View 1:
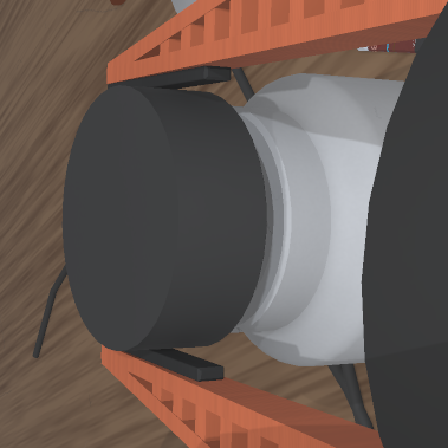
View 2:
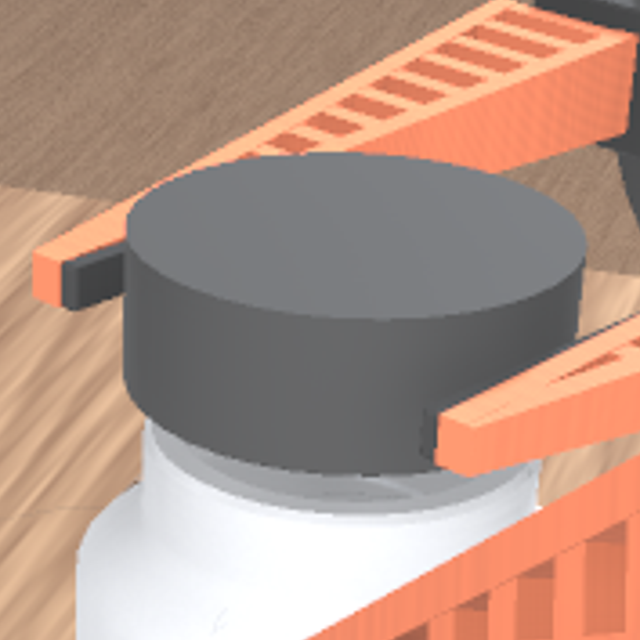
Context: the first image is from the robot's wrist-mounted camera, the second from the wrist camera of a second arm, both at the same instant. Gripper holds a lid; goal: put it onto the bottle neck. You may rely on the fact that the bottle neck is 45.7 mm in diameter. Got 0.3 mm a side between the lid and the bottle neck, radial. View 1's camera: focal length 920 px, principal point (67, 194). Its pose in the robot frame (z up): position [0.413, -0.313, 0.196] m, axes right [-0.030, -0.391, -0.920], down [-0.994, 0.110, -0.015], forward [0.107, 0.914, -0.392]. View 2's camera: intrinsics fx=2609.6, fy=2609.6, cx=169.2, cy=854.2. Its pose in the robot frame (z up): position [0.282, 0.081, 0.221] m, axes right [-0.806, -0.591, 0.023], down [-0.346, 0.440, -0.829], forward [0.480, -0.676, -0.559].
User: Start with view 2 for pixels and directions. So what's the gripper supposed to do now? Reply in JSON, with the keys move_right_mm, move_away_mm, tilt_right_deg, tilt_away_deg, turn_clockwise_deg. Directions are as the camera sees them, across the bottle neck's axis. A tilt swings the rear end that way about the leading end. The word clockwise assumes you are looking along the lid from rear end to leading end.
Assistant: {"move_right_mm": -0.1, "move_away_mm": -0.2, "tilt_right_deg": 0, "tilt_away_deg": 0, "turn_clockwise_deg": 0}
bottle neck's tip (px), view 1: (218, 219)
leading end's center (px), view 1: (193, 218)
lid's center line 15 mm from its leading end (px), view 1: (125, 217)
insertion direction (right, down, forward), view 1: [0.92, 0.01, 0.39]
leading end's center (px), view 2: (346, 379)
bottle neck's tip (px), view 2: (342, 428)
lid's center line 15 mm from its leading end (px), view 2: (353, 253)
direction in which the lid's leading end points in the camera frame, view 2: [-0.02, 0.83, 0.56]
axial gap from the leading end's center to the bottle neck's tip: 6.0 mm
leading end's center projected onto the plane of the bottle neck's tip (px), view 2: (343, 428)
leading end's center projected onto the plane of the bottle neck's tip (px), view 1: (218, 218)
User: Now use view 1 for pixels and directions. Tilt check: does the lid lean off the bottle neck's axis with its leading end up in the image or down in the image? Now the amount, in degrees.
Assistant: 0°
